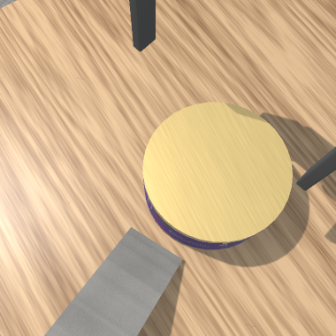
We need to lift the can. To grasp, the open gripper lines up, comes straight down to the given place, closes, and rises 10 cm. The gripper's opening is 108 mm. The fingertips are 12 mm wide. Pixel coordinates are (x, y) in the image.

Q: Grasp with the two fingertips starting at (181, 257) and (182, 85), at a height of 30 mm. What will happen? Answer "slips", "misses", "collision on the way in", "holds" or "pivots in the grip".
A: holds
